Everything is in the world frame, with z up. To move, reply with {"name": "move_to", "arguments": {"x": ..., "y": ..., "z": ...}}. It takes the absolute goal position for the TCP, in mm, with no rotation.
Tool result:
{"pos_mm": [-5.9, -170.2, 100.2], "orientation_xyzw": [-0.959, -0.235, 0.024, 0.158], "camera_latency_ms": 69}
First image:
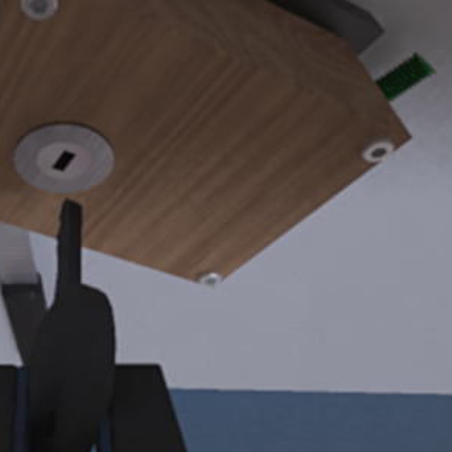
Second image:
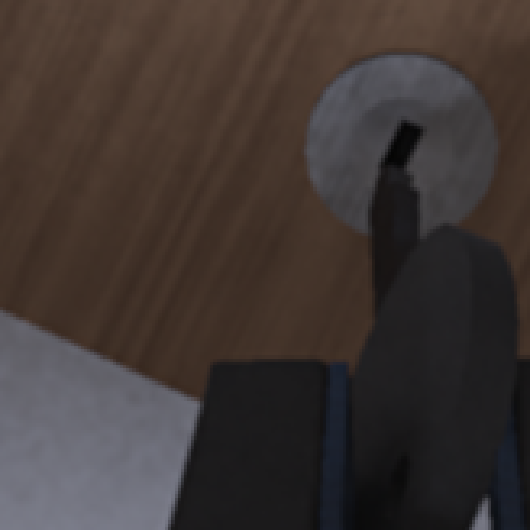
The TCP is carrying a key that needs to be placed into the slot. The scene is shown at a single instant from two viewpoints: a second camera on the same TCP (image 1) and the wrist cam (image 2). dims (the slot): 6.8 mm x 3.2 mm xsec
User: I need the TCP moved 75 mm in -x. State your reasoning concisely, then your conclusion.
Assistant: Now at [-5.9, -170.2, 100.2]
Move by [-75.0, 0.0, 0.0]
x: -5.9 - 75.0 = -80.9
y: -170.2 + 0.0 = -170.2
z: 100.2 + 0.0 = 100.2
=> {"name": "move_to", "arguments": {"x": -80.9, "y": -170.2, "z": 100.2}}
